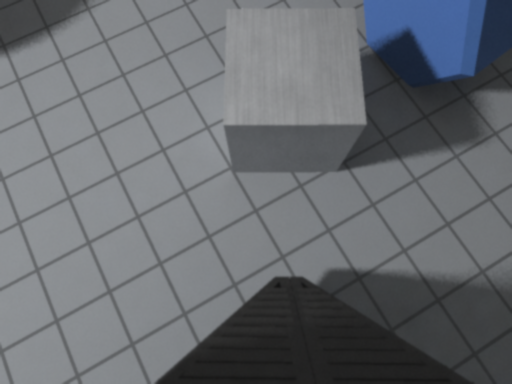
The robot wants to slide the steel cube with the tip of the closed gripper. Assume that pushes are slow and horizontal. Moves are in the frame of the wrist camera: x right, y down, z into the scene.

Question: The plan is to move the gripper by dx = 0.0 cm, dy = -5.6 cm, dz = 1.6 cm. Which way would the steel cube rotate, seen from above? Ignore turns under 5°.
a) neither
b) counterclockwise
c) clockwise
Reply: a
